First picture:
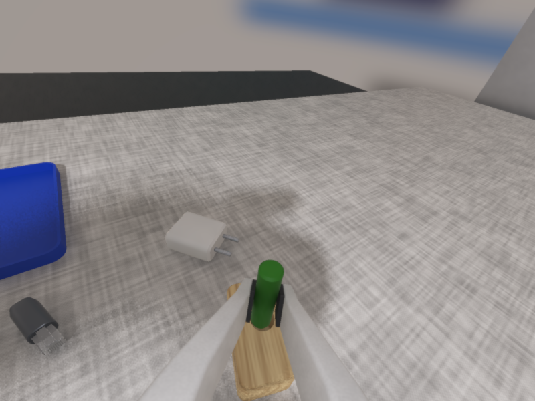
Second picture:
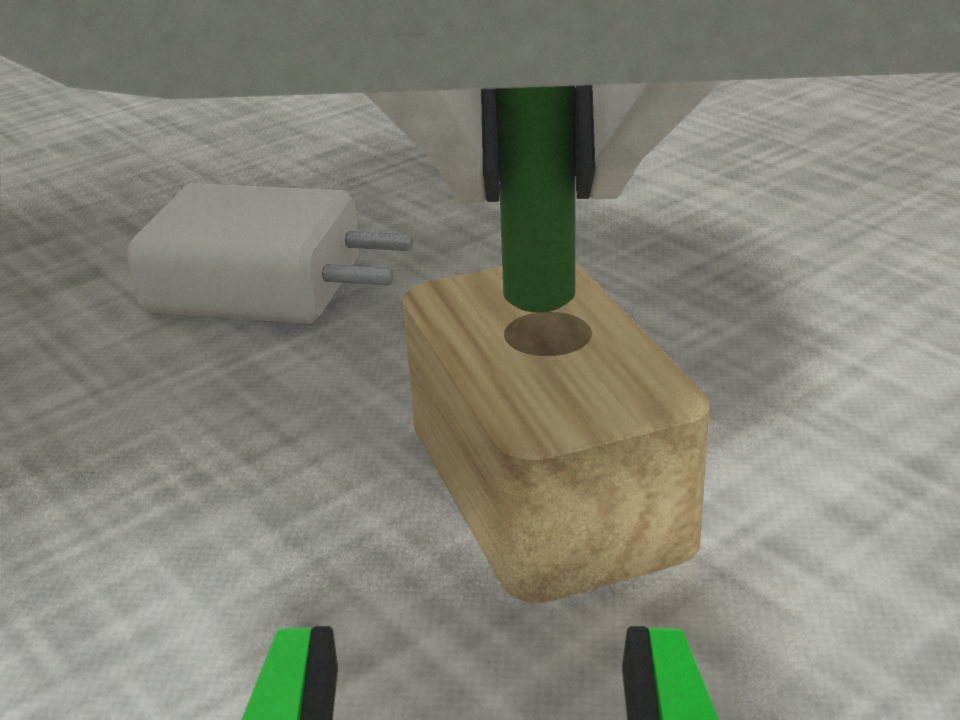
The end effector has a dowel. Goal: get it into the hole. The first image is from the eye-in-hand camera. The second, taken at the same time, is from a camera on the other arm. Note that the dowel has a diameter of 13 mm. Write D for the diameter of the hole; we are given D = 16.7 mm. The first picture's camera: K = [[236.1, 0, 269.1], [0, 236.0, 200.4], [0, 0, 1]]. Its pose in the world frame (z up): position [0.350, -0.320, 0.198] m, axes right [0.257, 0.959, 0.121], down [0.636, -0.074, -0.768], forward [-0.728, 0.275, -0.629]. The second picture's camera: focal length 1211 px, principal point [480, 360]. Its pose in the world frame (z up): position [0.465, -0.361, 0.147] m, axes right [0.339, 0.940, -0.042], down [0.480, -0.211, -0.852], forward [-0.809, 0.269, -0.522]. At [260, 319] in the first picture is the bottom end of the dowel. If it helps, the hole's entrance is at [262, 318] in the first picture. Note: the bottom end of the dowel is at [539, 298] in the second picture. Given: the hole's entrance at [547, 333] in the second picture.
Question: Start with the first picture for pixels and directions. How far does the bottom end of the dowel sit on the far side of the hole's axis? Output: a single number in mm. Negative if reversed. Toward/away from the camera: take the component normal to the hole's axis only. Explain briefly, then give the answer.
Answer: The first picture: leading end at [260, 319], hole at [262, 318]
The second picture: leading end at [539, 298], hole at [547, 333]
Let g be the gap along the axis, d the offset away from the first picture's camera, and s the offset to the right in the first picture
s ≈ -1.1 mm
In the first picture it looks -0.4 mm out along the axis: 0.42 g + 0.91 d + 0.01 s = -0.4
In the second picture it looks 6.3 mm out along the axis: 0.86 g + 0.5 d - 0.04 s = 6.3
Solving: g = 10.3 mm, d = -5.2 mm
So: -5.2
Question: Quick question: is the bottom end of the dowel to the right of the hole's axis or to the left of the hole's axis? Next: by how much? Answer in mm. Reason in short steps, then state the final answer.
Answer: Leading end at [260, 319], hole at [262, 318]
Gap along the axis ≈ 10.3 mm
Pushed straight in, it lands at [259, 325]
Its miss has a component of 1.6 px left
Scale that way ≈ 1.47 px/mm
Offset = 1.6 / 1.47 = 1.1 mm
So: 1.1 mm left
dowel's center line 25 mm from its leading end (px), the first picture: [265, 299]
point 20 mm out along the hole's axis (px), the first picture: [265, 304]
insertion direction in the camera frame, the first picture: [-0.12, 0.77, 0.63]
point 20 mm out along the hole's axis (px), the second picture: [546, 237]
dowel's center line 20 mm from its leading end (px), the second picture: [537, 196]
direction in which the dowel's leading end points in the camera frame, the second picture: [0.04, 0.85, 0.52]
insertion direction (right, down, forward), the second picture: [0.04, 0.85, 0.52]
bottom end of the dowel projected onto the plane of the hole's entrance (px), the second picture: [540, 347]
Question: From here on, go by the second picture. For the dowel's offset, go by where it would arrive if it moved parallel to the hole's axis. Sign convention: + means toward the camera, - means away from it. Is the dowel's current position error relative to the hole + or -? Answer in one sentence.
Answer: The error is +.
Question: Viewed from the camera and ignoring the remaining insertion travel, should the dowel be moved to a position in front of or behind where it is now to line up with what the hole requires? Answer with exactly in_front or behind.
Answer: behind
